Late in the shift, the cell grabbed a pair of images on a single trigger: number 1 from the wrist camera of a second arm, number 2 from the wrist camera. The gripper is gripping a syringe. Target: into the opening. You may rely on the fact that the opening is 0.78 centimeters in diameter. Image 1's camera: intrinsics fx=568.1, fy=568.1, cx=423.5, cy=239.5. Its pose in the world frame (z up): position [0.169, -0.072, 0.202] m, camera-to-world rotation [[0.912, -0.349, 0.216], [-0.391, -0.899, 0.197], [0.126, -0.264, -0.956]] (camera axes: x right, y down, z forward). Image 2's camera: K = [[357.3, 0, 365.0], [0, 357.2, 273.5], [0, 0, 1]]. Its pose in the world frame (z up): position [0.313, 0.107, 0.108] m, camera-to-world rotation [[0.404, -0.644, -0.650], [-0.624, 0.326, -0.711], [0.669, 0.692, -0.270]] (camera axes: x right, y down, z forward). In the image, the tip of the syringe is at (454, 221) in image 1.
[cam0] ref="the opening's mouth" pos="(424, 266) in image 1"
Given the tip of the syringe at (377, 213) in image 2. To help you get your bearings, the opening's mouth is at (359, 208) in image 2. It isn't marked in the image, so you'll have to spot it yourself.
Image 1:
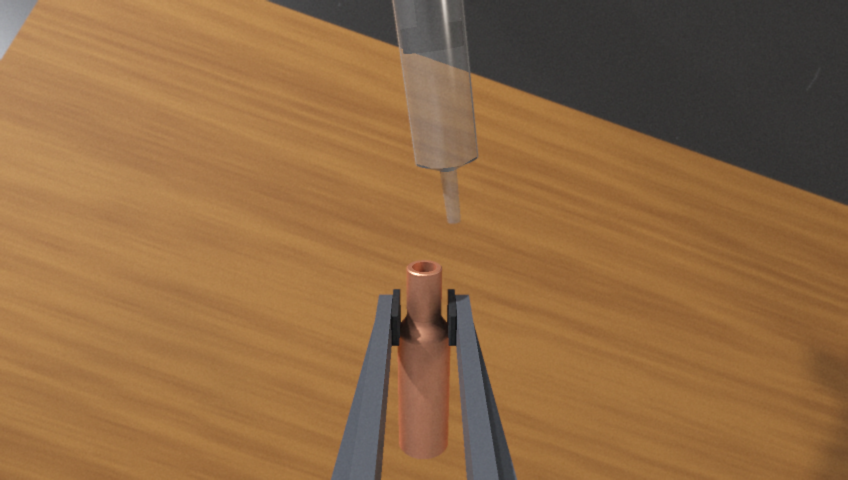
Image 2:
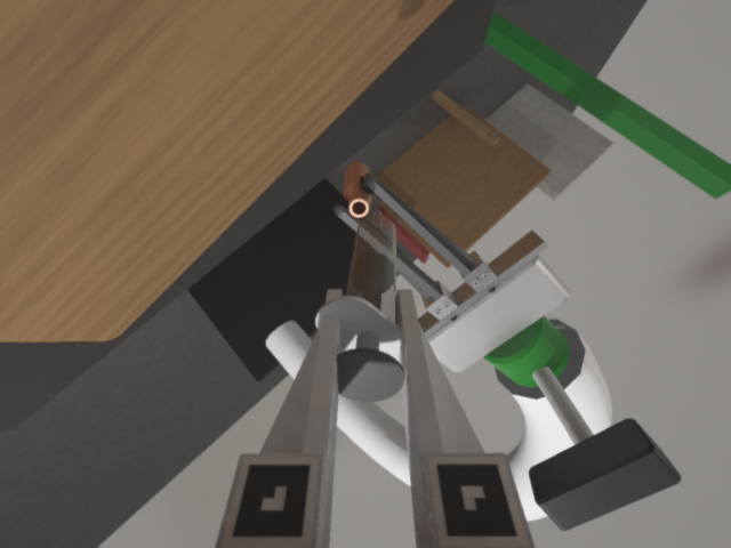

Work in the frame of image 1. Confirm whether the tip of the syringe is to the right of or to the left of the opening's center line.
Right
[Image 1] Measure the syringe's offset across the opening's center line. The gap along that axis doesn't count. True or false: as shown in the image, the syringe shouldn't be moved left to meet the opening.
False
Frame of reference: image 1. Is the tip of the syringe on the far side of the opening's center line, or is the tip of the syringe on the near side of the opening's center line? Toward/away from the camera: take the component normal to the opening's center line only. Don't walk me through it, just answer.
Near side
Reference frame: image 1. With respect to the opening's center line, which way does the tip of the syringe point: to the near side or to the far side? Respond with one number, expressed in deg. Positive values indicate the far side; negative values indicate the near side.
0
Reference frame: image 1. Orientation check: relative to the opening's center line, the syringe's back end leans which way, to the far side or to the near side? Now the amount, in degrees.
0 degrees
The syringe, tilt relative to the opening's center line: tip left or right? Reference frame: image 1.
Right
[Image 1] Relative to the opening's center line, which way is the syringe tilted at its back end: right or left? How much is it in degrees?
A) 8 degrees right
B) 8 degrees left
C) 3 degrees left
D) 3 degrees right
B
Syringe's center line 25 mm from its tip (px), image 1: (444, 139)
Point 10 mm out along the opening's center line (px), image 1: (424, 237)
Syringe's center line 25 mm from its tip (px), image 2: (375, 238)
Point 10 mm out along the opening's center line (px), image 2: (359, 214)
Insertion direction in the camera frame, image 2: [-0.03, -0.51, 0.86]
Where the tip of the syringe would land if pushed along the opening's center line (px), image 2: (376, 202)
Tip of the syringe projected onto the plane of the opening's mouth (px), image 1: (453, 273)
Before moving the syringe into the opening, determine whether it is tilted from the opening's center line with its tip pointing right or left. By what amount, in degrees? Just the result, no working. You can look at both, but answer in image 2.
6 degrees right
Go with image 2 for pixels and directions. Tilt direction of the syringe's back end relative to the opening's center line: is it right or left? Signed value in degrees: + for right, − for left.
-6
